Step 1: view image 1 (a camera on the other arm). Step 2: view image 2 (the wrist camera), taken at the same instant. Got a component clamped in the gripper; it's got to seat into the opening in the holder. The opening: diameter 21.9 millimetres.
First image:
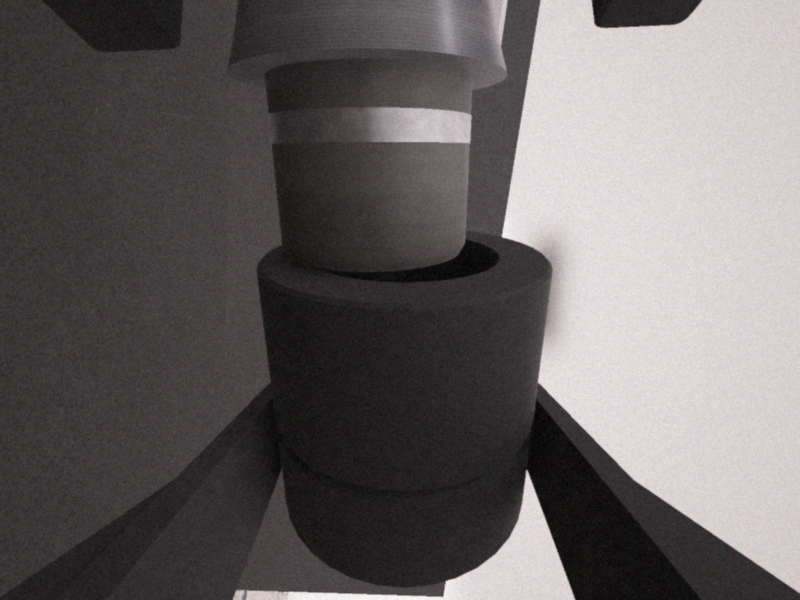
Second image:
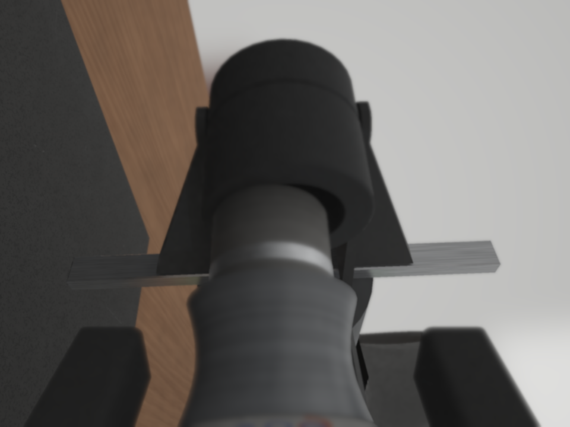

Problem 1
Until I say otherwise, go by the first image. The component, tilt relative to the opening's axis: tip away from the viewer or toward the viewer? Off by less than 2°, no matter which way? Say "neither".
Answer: neither
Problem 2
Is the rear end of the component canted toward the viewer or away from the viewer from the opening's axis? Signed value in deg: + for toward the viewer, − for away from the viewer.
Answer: -1
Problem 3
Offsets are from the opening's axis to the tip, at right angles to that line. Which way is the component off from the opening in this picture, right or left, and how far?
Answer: Left, 3.5 mm
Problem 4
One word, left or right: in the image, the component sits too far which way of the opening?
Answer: left
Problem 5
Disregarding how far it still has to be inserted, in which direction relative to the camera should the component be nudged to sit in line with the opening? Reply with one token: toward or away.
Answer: toward
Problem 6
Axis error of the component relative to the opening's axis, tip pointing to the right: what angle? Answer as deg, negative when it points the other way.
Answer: 0
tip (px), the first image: x=375, y=248
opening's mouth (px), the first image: x=404, y=252
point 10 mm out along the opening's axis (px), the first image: x=404, y=163
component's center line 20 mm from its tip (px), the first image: x=369, y=58
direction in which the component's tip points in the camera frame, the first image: [0.00, 0.95, 0.32]
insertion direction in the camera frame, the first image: [0.00, 0.94, 0.34]
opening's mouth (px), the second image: x=288, y=218
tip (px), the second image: x=270, y=217
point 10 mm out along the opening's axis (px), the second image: x=291, y=264
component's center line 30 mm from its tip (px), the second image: x=274, y=381
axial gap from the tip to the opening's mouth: 0.3 mm
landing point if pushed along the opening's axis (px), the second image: x=269, y=216
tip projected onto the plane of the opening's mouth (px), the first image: x=375, y=250
